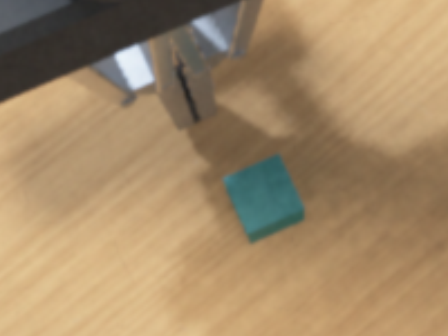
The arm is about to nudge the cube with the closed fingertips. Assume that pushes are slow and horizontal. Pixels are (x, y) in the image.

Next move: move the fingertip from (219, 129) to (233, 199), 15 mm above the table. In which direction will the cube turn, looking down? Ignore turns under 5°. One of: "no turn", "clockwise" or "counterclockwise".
counterclockwise
